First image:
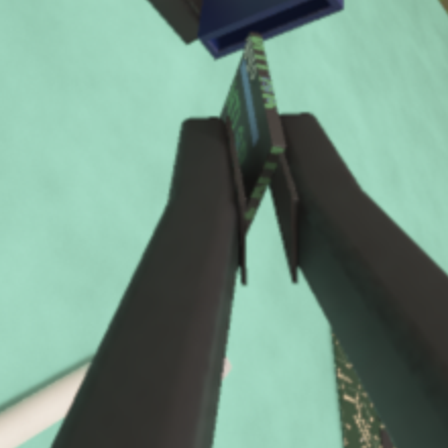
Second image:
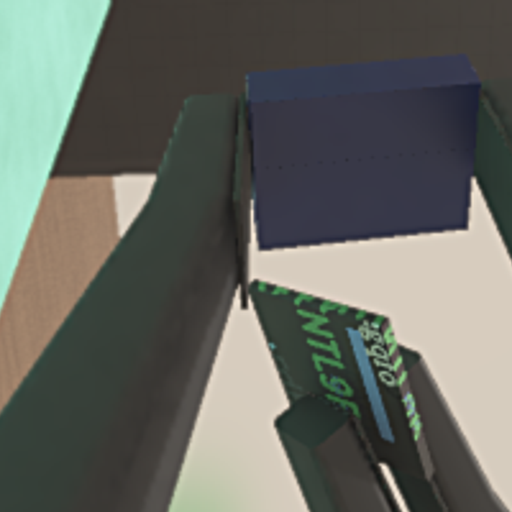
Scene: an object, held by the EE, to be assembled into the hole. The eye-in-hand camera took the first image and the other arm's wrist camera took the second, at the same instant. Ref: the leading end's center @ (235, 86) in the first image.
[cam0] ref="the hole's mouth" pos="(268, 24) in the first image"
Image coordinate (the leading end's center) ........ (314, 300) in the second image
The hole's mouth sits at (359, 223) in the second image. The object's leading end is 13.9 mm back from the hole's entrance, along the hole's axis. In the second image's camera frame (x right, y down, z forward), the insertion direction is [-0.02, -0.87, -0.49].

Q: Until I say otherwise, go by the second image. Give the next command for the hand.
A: Tilt the object's back end 14° left and 2° away from the camera, pivoting on its leading end. Twist it 41° clockwise, as seen from its back end. Shift the object 6.4 mm right and 0.8 mm away from the camera. Then push it straight in.
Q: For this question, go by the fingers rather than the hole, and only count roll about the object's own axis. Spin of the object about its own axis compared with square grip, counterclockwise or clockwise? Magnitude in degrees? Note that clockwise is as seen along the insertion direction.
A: Clockwise, 18°
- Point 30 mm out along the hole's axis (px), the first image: (260, 142)
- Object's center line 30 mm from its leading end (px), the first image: (252, 196)
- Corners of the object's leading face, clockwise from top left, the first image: (250, 31), (261, 34), (222, 137), (212, 135)
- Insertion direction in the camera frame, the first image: [0.11, -0.70, 0.71]
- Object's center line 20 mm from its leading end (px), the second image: (346, 398)
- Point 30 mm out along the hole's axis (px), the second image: (357, 374)
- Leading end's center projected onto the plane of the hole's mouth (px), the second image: (313, 227)
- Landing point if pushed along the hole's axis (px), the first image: (240, 36)
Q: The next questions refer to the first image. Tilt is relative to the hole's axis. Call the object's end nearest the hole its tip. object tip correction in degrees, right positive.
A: 8
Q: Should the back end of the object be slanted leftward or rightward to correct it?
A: It should be slanted leftward.
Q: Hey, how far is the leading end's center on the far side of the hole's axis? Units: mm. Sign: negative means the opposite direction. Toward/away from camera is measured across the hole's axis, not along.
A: 3.8
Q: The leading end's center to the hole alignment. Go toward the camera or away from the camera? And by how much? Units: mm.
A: Toward, 3.8 mm
